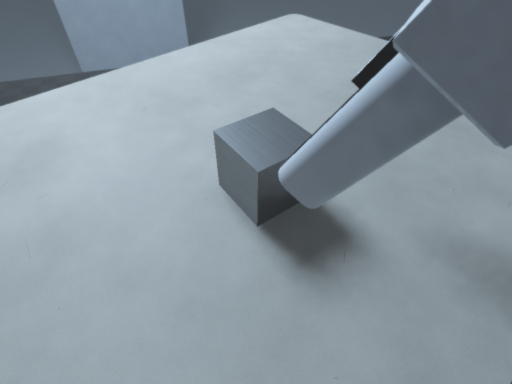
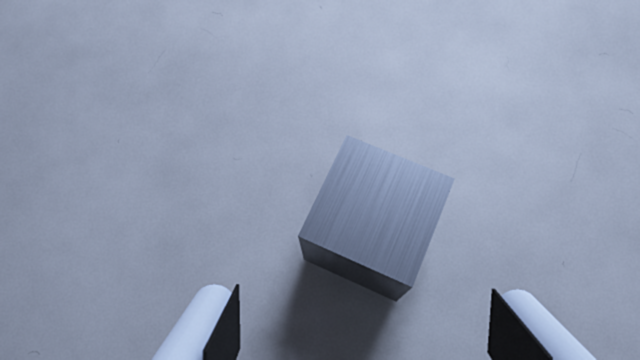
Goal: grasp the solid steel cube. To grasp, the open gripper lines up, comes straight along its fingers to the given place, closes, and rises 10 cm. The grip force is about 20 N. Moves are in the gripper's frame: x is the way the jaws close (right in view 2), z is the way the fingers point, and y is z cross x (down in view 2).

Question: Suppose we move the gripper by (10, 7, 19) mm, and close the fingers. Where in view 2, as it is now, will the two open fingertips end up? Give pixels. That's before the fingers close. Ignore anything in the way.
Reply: (280, 311) and (498, 315)

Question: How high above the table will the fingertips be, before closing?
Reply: 46 mm

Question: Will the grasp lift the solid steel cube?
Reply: No.

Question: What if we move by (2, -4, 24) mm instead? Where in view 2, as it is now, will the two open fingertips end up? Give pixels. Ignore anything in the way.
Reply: (259, 273) and (474, 276)
